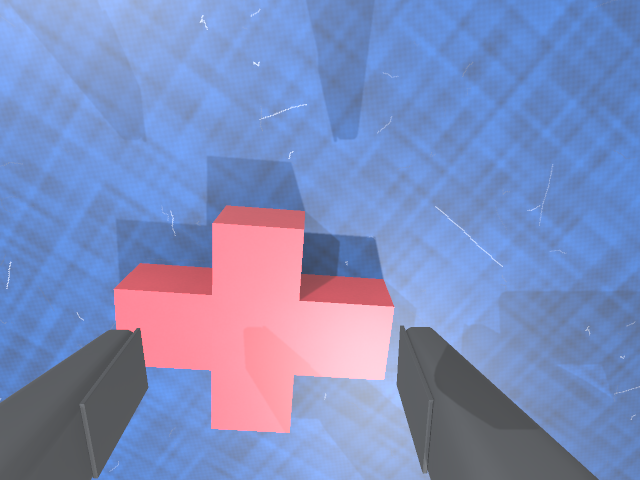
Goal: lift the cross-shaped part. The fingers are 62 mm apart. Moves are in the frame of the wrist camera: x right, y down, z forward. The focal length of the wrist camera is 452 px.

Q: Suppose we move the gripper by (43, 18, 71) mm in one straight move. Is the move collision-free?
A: No

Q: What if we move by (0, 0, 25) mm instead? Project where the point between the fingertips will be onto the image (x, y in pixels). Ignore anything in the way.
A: (280, 333)

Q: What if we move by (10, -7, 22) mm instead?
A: (314, 313)

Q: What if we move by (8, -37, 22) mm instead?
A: (308, 210)

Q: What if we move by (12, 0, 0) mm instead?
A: (320, 356)
